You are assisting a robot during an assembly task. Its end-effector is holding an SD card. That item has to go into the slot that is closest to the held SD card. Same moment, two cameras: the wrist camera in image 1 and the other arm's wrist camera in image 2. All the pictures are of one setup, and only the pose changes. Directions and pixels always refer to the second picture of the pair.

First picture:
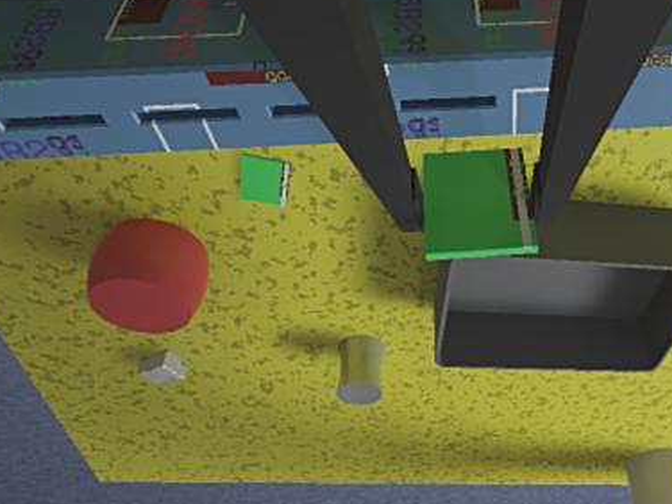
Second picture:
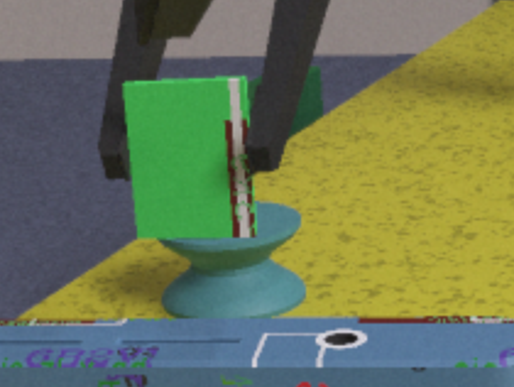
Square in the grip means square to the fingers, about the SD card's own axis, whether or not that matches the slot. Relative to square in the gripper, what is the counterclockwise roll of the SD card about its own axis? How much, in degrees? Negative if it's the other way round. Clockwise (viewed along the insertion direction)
0

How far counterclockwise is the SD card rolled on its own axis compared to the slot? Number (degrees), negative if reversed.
0

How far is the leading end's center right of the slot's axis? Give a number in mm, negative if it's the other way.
5.9

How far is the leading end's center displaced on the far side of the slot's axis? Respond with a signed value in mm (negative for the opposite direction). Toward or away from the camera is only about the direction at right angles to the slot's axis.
-0.1

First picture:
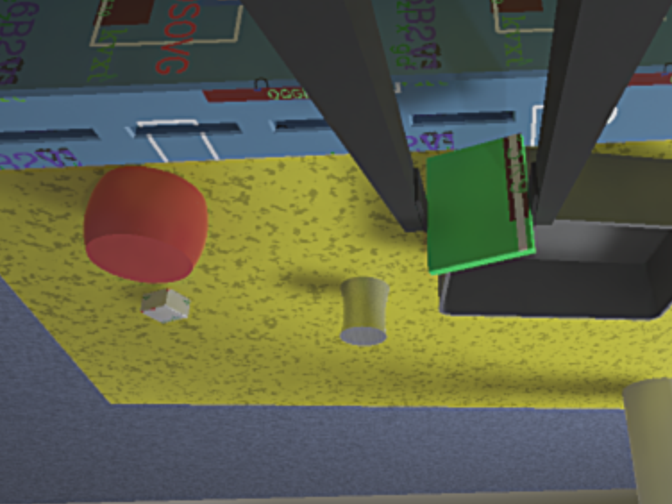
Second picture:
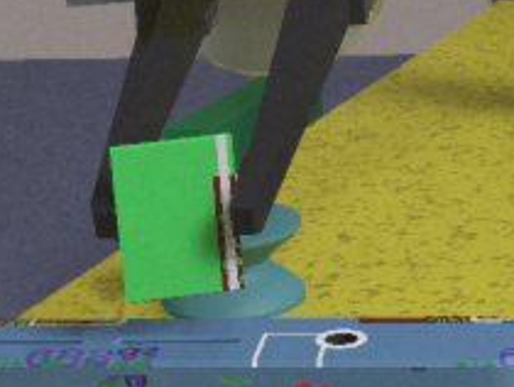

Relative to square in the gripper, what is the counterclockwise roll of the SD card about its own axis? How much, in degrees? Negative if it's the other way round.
18

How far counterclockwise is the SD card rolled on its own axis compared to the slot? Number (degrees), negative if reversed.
18

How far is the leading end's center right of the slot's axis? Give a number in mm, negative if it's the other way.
2.4

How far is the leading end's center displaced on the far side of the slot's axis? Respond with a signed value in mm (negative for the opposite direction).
-0.2
